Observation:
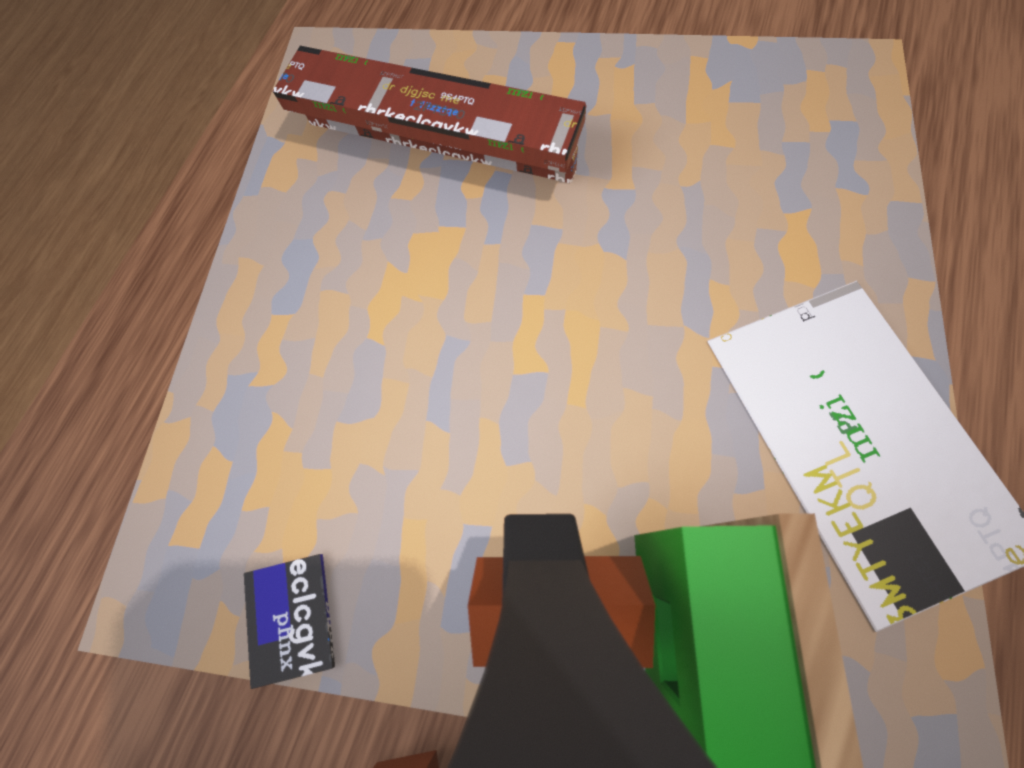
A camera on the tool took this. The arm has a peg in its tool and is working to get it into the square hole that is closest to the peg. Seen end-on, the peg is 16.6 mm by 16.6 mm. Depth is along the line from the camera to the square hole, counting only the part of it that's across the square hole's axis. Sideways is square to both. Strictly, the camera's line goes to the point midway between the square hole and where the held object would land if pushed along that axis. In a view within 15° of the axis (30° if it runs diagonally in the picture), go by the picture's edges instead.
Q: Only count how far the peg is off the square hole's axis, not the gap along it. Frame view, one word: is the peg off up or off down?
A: up
